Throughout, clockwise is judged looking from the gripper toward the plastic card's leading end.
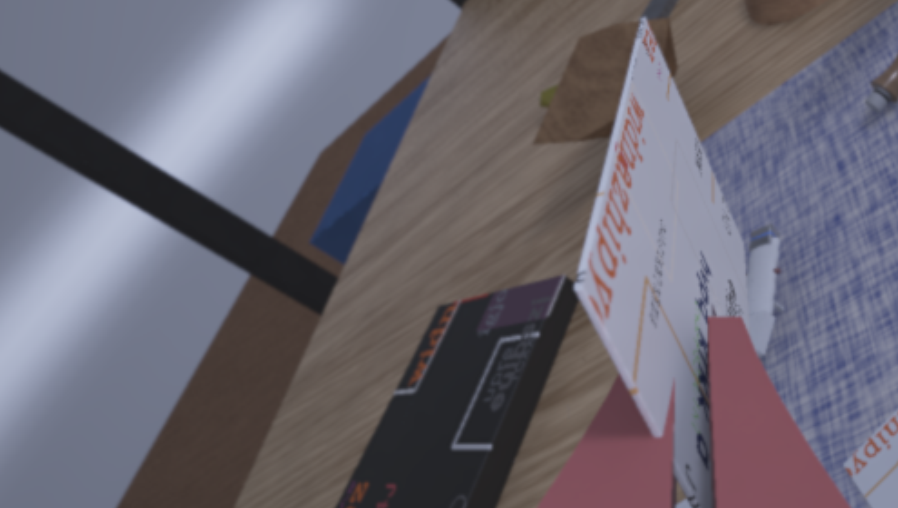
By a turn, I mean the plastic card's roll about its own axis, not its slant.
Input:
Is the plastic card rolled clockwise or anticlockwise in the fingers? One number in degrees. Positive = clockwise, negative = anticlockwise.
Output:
-21
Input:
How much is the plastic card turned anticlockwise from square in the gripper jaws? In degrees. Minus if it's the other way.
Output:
21
